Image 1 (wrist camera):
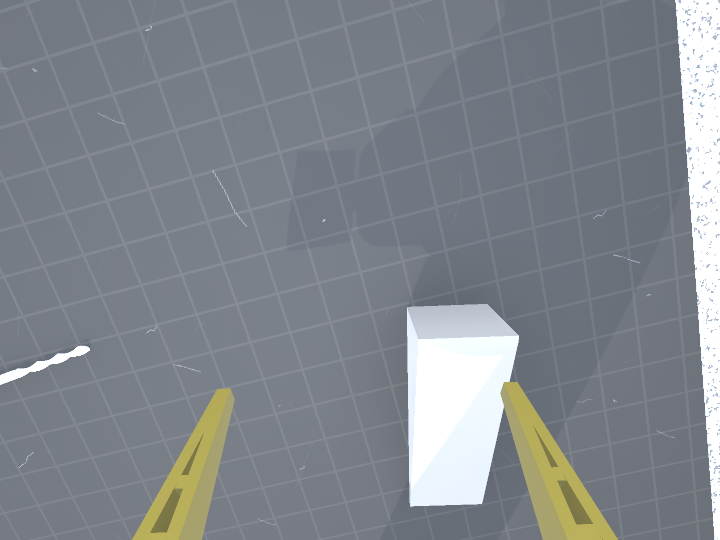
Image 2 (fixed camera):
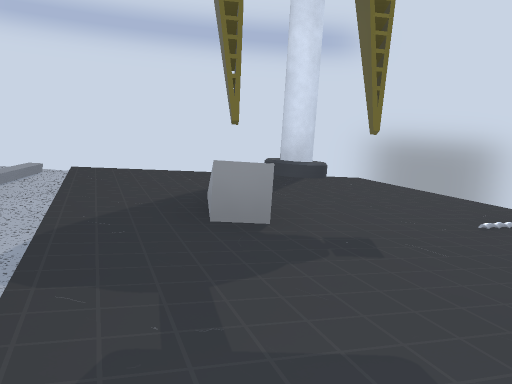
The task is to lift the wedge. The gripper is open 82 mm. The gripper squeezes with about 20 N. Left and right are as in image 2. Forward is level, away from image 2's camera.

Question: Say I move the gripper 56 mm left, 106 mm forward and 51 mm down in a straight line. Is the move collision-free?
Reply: Yes
